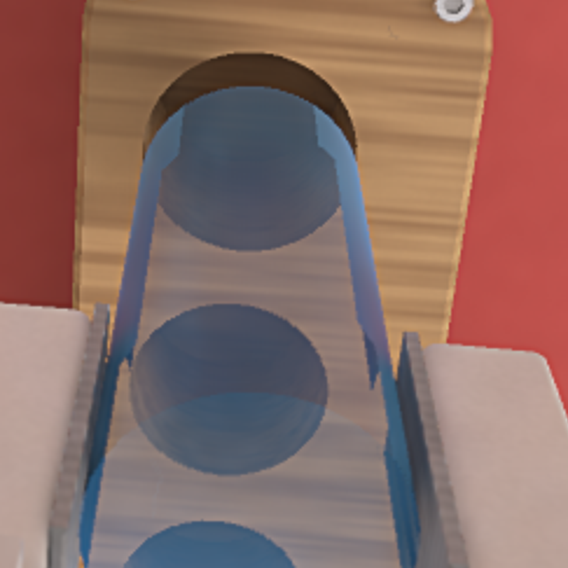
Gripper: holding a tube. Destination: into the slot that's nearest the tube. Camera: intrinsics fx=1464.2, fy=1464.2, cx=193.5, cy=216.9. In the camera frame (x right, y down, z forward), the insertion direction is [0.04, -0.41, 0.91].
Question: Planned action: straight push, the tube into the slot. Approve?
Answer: Yes. It's lined up and straight, so push it straight in.
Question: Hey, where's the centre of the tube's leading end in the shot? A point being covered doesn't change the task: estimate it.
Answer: [249, 186]
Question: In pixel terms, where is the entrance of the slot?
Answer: [249, 154]
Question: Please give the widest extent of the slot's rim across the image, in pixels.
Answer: 214
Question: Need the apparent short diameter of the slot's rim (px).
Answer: 198
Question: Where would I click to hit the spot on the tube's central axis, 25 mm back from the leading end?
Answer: [249, 287]
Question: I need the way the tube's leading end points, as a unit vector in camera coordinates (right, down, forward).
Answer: [0.04, -0.41, 0.91]
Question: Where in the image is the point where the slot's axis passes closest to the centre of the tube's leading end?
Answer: [249, 186]
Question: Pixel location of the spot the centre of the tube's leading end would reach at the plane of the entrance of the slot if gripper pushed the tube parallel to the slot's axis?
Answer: [249, 154]
